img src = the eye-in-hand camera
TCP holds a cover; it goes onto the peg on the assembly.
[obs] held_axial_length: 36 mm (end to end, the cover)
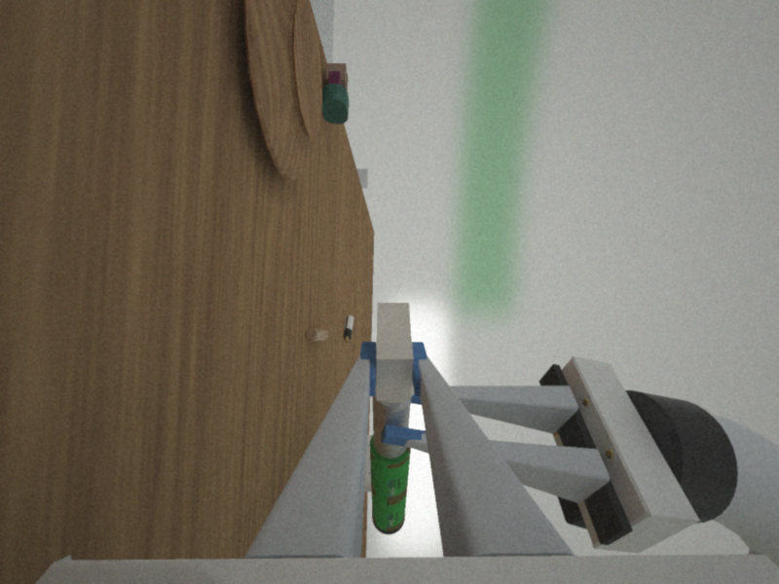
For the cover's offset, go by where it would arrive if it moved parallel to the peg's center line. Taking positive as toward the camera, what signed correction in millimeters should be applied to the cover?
-7 mm
